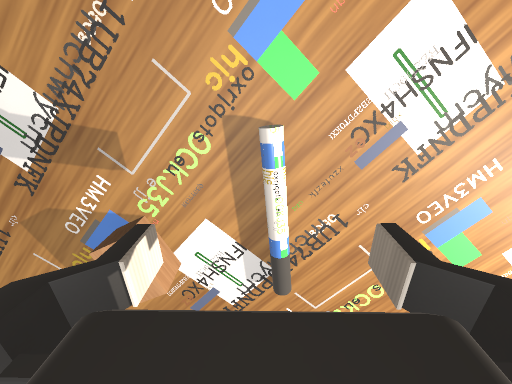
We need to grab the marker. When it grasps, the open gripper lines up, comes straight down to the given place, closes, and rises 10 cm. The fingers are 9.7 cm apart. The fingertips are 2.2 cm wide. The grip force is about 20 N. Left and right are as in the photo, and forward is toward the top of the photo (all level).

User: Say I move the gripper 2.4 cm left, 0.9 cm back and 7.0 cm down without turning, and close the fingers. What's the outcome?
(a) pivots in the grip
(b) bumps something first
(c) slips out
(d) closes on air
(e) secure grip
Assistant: e

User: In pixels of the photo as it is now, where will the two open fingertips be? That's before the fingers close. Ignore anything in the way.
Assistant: [169, 198] and [295, 197]

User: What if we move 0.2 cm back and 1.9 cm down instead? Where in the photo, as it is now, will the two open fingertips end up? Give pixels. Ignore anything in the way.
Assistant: [174, 225] and [355, 224]

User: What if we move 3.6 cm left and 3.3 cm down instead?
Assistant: [124, 209] and [284, 208]

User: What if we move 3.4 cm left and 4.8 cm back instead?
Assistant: [113, 314] and [289, 316]

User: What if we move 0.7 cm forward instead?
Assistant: [157, 231] and [374, 231]

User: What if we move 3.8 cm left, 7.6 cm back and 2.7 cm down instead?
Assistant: [140, 308] and [276, 309]

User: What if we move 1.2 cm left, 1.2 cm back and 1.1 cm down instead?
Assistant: [150, 248] and [334, 248]

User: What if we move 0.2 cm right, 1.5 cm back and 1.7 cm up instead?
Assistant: [153, 298] and [387, 300]

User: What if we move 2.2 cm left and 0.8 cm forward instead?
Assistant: [107, 228] and [323, 227]
